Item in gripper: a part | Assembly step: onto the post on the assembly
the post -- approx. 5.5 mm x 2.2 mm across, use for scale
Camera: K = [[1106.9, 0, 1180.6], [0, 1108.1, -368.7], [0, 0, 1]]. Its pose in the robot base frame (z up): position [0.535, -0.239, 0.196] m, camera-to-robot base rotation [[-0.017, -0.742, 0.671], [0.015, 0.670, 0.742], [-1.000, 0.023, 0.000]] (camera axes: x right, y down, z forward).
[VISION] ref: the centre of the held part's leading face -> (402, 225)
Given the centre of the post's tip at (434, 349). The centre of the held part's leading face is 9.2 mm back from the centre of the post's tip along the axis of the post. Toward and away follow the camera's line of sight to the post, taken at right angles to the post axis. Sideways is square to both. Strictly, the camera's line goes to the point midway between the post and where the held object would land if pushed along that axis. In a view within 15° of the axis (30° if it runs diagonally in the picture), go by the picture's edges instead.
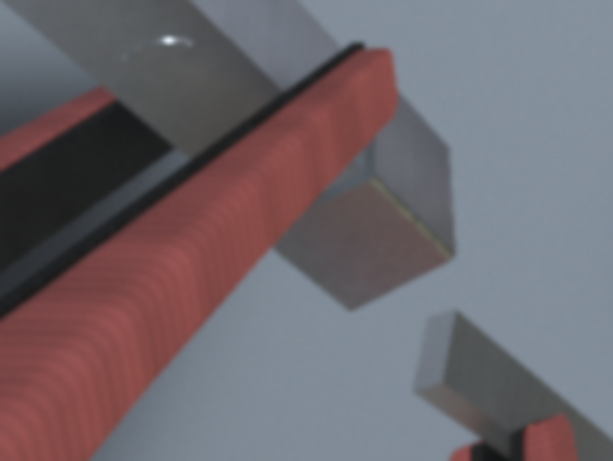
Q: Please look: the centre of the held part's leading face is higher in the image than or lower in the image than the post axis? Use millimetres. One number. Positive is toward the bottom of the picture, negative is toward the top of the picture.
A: -4.5
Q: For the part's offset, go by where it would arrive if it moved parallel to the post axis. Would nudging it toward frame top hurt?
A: Yes
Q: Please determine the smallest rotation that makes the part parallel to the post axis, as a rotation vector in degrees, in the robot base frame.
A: [1, 0, -2]
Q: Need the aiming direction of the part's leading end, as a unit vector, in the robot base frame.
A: [-0.18, 0.98, -0.03]
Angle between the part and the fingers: 63°
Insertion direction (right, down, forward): [0.03, 0.76, 0.64]
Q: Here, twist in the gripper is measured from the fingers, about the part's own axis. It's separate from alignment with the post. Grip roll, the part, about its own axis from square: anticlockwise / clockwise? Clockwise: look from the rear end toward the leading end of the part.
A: Anticlockwise
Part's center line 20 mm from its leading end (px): (261, 89)
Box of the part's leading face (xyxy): [348, 144, 458, 316]
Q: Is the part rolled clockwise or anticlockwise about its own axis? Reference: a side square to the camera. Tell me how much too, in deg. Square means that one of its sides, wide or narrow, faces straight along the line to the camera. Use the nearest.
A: 28° clockwise
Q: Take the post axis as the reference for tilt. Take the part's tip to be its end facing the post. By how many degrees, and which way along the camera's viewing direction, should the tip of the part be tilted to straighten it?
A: 2° away from the camera
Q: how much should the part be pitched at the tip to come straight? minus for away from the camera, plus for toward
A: -2°
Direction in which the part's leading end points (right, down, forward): [0.05, 0.79, 0.61]
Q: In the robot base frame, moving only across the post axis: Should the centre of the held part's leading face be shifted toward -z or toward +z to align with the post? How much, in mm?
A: 1.2 mm -z
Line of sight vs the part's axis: 42°
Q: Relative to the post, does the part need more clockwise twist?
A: Yes.
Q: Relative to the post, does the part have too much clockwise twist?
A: No.
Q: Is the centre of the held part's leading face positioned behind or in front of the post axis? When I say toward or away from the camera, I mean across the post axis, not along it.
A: Behind
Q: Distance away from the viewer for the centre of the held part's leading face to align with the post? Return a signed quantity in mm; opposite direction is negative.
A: -3.9
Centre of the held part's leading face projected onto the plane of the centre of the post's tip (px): (454, 271)
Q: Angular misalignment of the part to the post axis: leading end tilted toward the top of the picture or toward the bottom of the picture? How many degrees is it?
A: 1° down
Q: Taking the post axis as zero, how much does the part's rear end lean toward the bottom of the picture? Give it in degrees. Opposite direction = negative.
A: -1
